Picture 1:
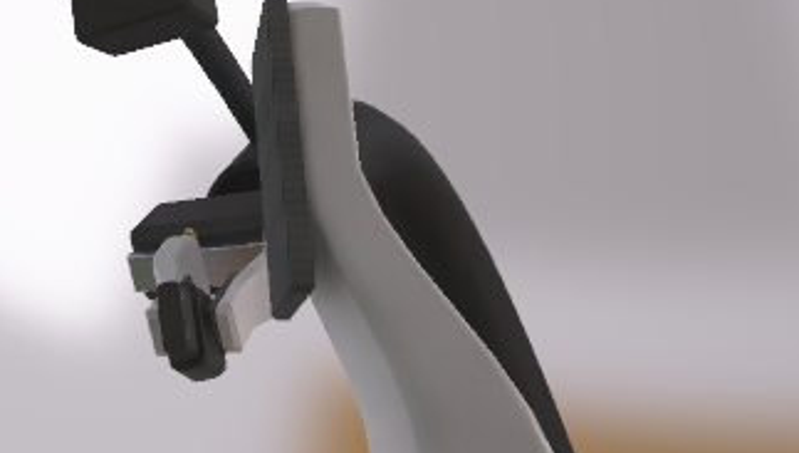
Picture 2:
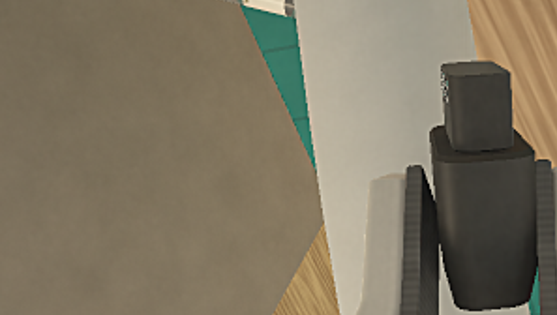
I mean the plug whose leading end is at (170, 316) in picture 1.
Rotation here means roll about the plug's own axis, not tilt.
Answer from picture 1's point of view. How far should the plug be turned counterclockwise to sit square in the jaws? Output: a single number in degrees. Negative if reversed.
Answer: -10

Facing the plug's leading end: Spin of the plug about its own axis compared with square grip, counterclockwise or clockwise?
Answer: Counterclockwise

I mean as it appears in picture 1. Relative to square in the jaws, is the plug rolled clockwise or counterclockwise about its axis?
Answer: Counterclockwise
